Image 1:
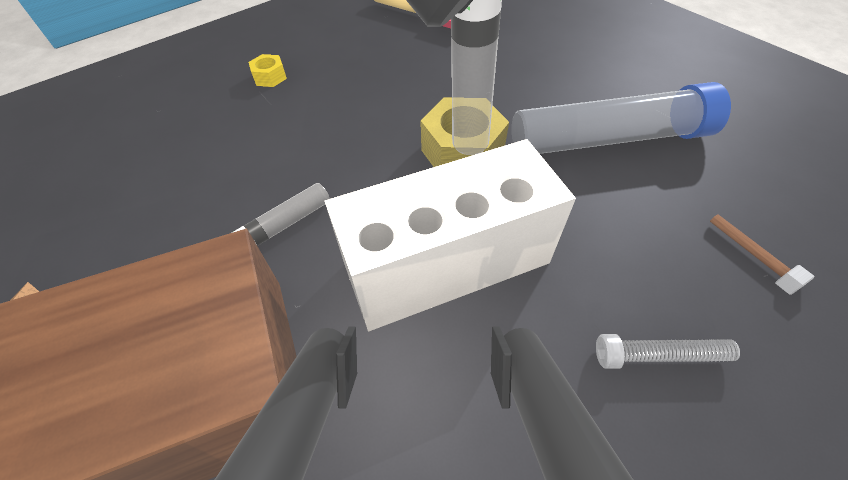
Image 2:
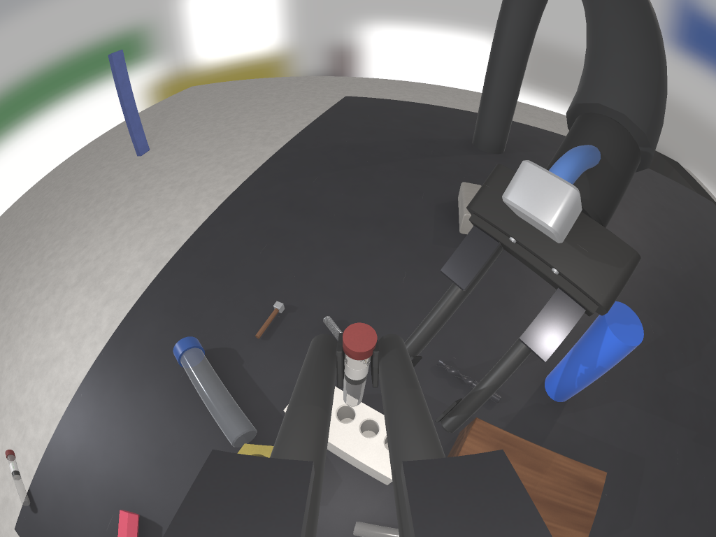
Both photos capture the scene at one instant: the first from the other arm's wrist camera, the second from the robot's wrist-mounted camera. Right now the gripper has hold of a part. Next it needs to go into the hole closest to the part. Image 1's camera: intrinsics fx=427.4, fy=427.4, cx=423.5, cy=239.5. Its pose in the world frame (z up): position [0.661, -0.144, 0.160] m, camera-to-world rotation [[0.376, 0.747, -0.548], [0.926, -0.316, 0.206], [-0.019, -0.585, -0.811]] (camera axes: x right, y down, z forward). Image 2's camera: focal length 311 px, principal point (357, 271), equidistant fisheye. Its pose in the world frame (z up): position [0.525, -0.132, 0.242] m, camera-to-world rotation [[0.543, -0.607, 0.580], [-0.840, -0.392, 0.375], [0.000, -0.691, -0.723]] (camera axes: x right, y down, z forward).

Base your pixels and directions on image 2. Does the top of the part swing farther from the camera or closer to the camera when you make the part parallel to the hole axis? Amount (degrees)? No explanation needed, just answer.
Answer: 1° farther
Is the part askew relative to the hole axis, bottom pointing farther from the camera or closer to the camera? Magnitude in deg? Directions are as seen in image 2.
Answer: 1° farther
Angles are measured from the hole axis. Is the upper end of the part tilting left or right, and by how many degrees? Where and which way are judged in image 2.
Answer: Right, 3 degrees
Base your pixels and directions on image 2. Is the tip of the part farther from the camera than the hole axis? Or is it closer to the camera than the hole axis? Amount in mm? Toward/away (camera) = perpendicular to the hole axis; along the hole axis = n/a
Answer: 0.8 mm closer
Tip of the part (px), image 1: (470, 143)
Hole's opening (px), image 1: (472, 203)
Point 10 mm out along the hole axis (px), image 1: (474, 184)
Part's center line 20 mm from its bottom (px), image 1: (472, 85)
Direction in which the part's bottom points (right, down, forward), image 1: [0.06, 0.55, 0.83]
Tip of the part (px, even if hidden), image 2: (352, 398)
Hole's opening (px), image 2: (346, 413)
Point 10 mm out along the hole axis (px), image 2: (345, 409)
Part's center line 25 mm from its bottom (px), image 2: (354, 381)
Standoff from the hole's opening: 31.2 mm
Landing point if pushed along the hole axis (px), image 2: (353, 414)
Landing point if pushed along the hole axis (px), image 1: (464, 211)
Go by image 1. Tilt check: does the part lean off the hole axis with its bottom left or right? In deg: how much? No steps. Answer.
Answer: 2° right
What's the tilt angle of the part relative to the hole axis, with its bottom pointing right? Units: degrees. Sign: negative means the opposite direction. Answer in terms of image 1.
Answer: 2
